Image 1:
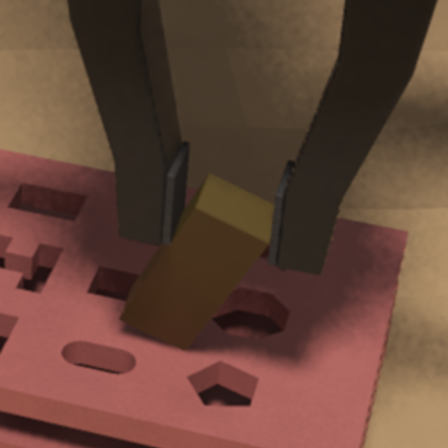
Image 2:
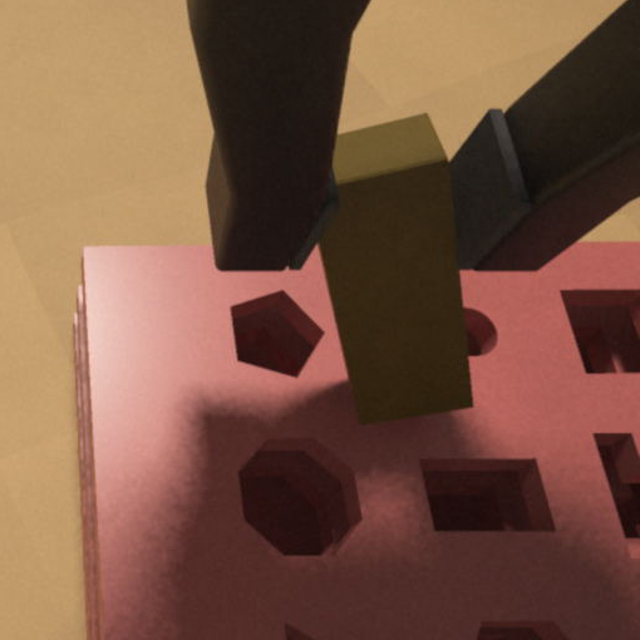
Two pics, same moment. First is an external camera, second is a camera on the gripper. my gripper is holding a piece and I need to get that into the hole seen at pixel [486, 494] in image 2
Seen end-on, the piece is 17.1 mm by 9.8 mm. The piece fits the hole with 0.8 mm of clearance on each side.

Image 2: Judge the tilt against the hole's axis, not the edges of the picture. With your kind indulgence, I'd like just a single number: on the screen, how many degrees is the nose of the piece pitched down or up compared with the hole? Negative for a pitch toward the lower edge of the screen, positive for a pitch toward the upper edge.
-18°

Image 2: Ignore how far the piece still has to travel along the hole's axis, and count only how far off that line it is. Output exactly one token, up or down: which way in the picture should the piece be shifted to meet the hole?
down

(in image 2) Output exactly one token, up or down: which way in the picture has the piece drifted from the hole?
up

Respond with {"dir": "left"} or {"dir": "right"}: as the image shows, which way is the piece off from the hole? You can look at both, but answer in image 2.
{"dir": "left"}

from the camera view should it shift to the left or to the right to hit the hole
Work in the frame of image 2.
to the right

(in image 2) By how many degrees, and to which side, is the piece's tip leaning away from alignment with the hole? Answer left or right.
20 degrees, right

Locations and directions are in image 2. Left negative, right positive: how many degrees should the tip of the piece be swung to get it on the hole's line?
-20°
